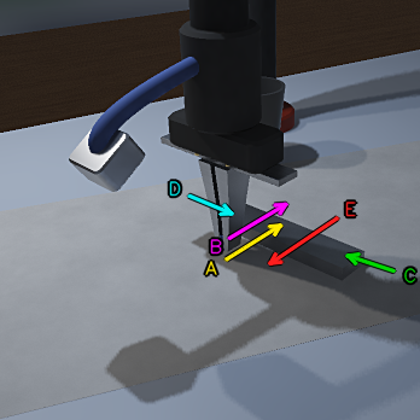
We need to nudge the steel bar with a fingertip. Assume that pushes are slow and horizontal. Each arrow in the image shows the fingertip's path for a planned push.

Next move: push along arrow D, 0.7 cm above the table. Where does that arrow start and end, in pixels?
From (189, 195) to (231, 213)

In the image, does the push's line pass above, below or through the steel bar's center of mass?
Through it

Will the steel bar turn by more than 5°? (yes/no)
no
